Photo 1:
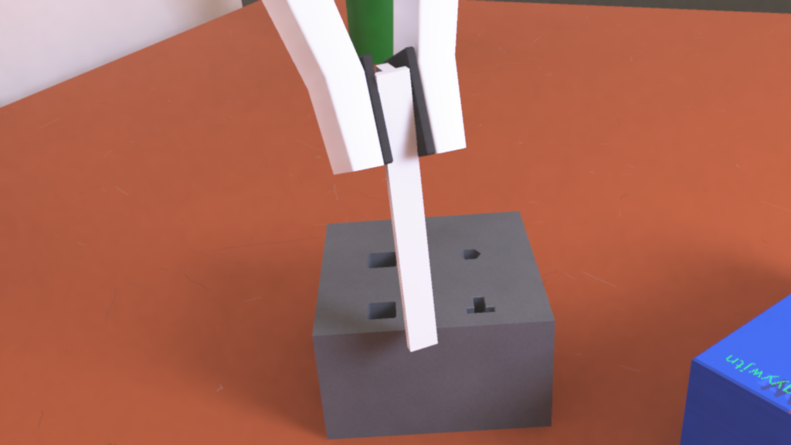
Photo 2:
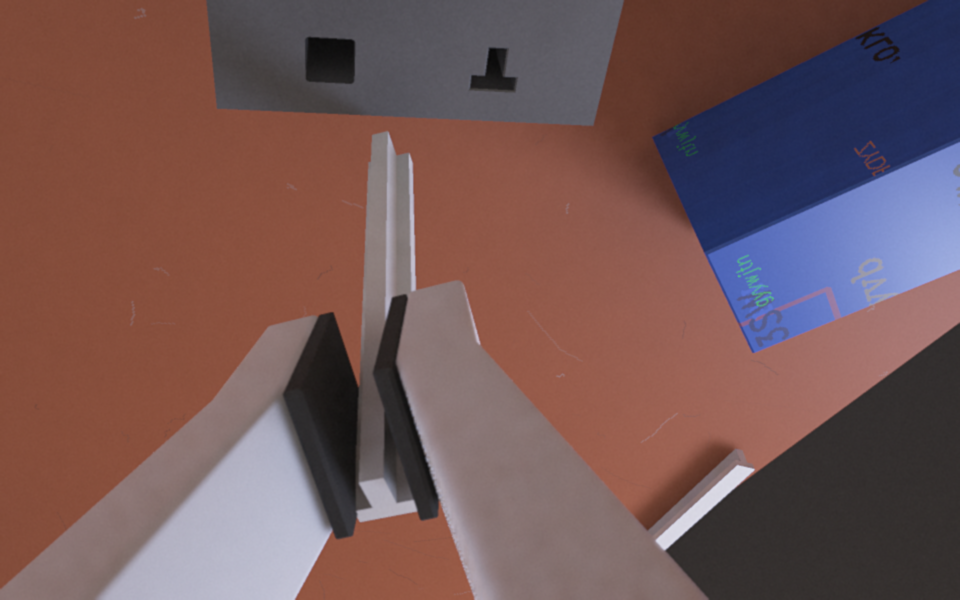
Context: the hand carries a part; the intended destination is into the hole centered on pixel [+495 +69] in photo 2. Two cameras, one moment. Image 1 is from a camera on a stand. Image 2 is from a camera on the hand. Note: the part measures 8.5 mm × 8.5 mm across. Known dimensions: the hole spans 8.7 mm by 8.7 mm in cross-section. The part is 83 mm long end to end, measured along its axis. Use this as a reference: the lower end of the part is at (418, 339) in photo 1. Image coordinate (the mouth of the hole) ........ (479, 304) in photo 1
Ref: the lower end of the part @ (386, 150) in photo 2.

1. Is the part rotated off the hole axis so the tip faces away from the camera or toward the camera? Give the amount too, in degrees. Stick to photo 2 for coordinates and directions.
away, 1°
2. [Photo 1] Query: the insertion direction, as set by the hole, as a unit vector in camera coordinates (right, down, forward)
[0.07, 0.88, 0.48]
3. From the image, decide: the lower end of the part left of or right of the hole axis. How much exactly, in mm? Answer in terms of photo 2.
left, 23.2 mm
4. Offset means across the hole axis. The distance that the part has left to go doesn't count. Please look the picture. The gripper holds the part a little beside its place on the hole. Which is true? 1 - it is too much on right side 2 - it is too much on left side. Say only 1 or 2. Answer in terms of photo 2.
2
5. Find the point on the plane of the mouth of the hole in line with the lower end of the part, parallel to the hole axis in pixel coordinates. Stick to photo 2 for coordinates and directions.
(386, 147)
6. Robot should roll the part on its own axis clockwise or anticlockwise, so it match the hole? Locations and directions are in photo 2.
clockwise
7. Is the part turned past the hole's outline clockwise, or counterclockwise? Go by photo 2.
counterclockwise
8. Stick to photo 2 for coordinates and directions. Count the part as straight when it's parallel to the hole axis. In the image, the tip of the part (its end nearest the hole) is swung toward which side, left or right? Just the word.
right
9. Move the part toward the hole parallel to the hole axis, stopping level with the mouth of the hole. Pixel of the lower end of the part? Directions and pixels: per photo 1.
(419, 343)
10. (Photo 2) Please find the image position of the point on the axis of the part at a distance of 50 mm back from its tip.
(383, 324)
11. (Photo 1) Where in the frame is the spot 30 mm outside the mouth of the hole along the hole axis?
(477, 220)
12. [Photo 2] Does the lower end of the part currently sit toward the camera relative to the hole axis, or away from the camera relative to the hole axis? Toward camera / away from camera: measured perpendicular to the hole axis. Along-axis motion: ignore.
away
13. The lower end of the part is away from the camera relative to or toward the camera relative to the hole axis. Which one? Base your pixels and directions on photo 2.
away
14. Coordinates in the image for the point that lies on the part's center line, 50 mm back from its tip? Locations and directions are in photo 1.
(401, 187)
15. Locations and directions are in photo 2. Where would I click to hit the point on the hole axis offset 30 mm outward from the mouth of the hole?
(517, 160)
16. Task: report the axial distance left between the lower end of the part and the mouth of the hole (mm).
1.3 mm
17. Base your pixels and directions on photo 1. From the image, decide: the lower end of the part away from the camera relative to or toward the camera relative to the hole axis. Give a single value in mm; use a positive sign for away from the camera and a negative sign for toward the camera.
-19.2
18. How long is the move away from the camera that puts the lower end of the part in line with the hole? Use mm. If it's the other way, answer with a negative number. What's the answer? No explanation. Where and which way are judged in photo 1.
19.2
